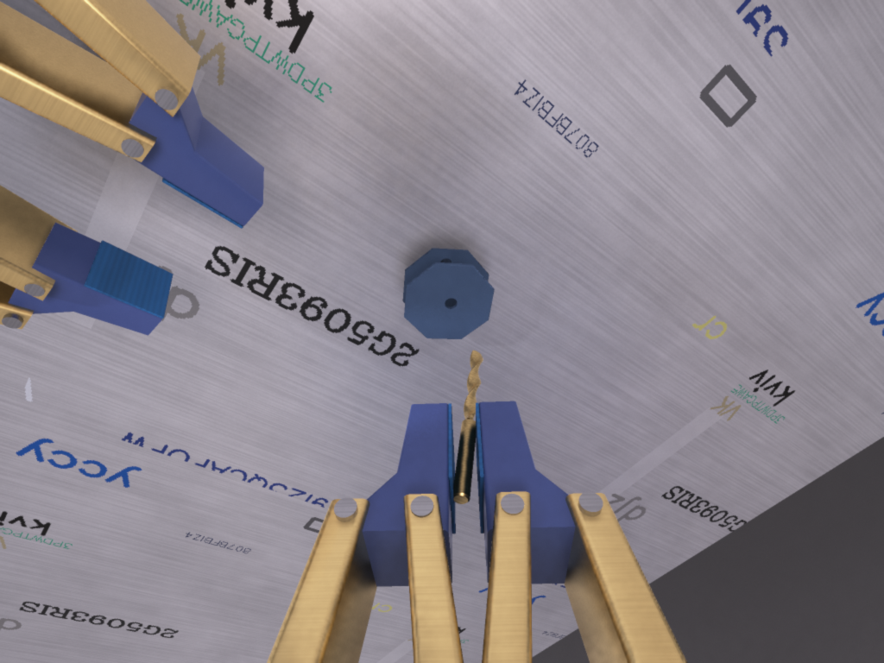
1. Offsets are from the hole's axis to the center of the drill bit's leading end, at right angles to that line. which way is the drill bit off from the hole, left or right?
right

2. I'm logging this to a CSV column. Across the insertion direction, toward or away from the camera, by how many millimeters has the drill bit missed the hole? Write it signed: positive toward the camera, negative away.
16

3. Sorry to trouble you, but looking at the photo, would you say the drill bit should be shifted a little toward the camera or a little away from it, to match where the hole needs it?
away

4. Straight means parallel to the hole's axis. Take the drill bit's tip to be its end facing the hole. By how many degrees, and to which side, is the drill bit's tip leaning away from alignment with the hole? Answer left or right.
13 degrees, right

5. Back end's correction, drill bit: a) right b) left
a

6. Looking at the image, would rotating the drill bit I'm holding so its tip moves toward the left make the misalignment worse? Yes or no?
No
